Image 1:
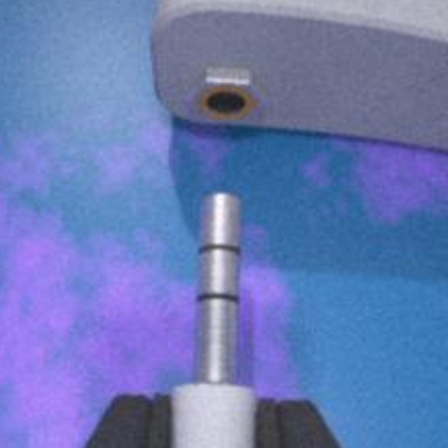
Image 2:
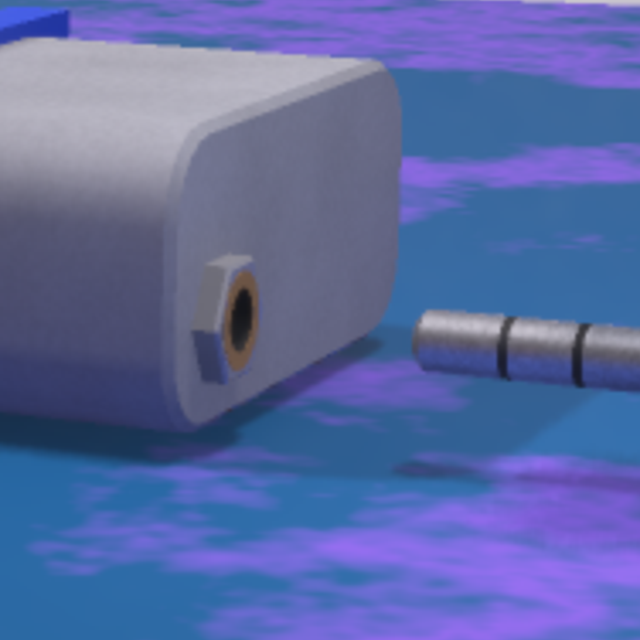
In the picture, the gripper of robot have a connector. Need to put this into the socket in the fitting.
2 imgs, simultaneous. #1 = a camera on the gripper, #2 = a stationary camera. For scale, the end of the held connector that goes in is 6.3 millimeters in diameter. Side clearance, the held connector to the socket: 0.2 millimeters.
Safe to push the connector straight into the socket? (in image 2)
Yes. It's lined up and straight, so slide it straight in.
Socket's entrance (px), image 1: (225, 103)
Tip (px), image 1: (221, 199)
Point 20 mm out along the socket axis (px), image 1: (221, 205)
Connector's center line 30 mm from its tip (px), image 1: (214, 390)
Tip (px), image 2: (418, 339)
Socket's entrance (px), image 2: (241, 320)
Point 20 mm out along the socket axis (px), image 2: (430, 339)
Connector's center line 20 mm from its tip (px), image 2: (615, 358)
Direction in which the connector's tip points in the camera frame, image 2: [-0.88, -0.07, 0.46]
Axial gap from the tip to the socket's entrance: 1.9 cm
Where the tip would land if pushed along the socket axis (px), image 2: (241, 321)
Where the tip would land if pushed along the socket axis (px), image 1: (225, 103)
